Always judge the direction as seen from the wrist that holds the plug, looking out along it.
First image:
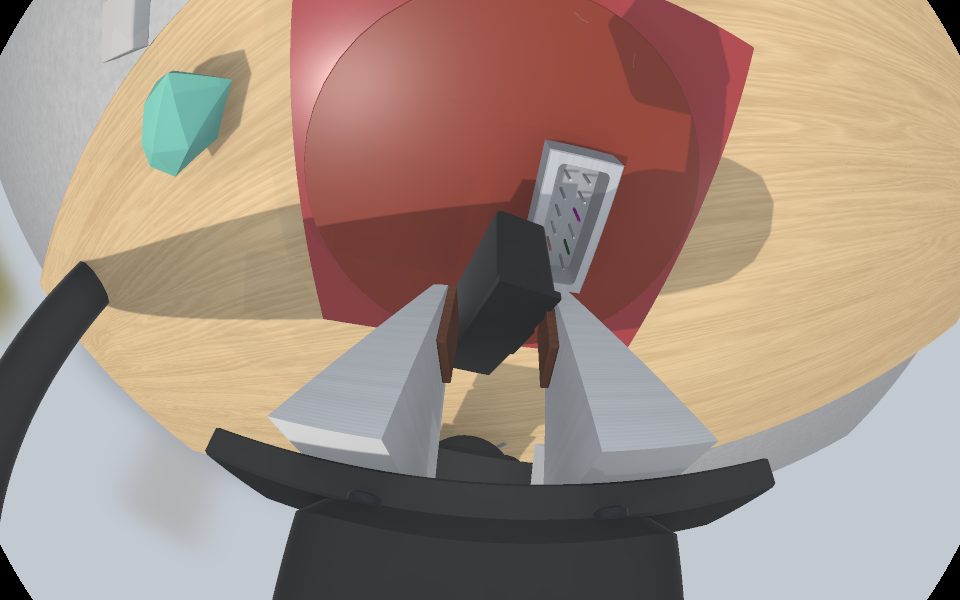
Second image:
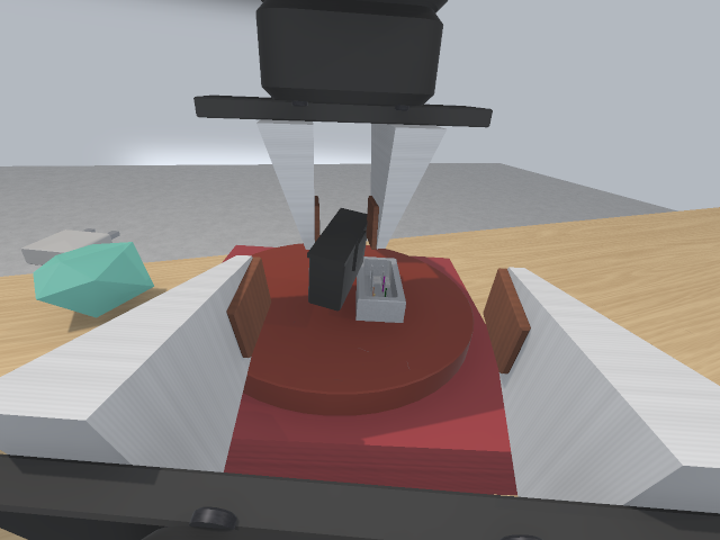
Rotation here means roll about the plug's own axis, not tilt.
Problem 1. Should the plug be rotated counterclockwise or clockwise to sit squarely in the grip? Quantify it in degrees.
22.9 degrees counterclockwise
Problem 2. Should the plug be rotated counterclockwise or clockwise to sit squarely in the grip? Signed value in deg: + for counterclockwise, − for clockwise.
22.9
